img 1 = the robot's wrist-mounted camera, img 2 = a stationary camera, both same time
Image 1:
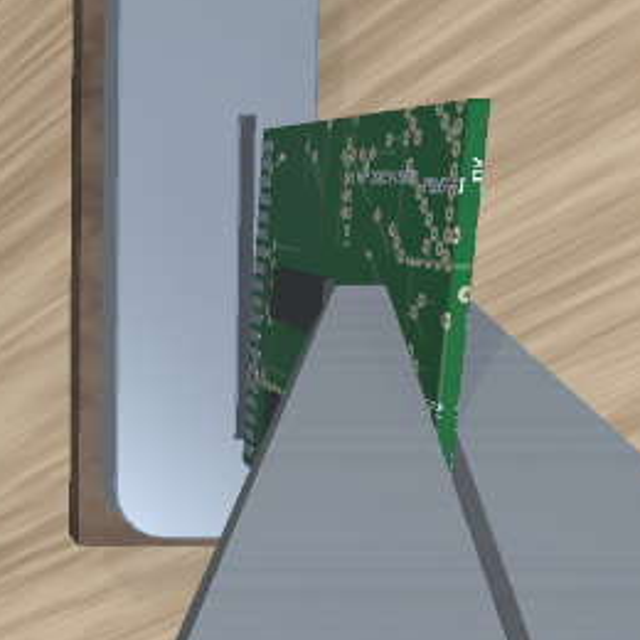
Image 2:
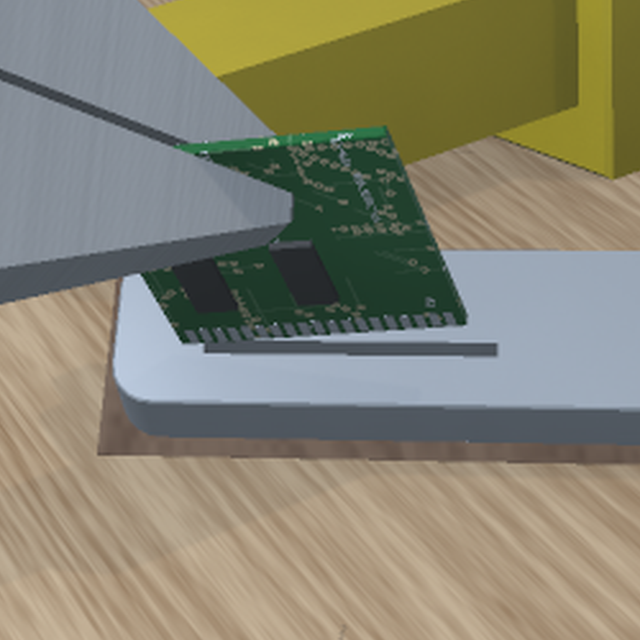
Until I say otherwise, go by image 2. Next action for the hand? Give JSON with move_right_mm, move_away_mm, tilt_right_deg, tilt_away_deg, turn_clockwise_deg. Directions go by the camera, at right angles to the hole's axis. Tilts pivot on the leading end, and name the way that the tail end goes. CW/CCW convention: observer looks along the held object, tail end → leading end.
{"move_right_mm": 3.0, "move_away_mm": -0.6, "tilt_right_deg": 9, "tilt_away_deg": -2, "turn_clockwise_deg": 0}
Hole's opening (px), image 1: (244, 277)
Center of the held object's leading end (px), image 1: (258, 300)
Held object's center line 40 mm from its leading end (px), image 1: (409, 355)
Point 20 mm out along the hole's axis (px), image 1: (303, 265)
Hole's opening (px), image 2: (349, 348)
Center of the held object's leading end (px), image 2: (323, 330)
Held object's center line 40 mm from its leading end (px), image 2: (243, 176)
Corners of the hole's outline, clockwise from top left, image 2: (204, 339), (497, 342), (497, 356), (202, 353)
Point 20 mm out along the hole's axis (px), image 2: (335, 275)
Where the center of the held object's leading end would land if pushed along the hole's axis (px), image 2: (326, 348)
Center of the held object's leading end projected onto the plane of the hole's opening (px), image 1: (245, 302)
